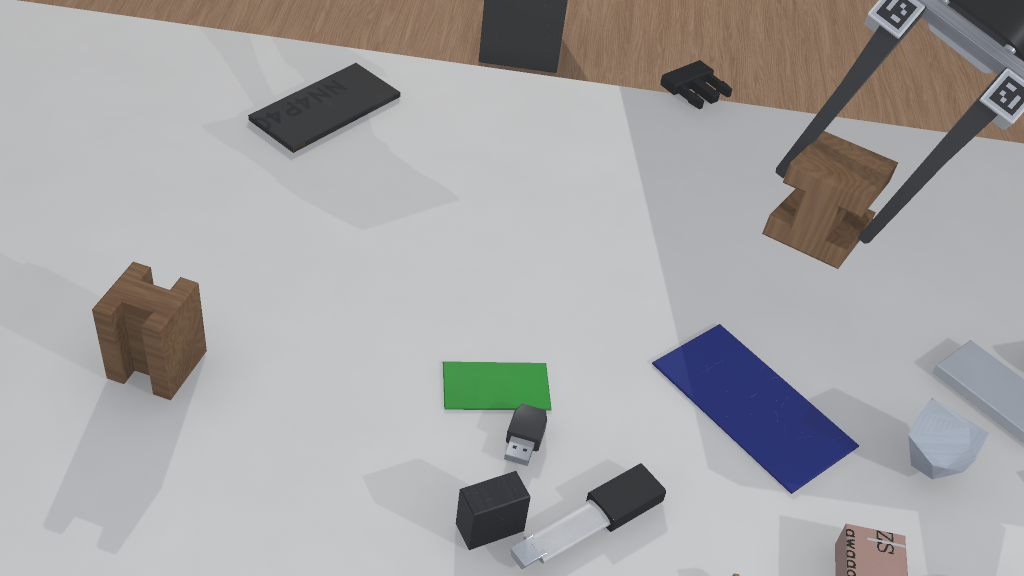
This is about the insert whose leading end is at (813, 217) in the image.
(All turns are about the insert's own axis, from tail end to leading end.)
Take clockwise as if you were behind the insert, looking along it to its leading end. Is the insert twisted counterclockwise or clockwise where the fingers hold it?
clockwise
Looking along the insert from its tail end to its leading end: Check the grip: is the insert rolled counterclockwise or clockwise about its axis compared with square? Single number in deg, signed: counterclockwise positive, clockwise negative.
-16
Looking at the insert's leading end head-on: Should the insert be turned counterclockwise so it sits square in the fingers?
no
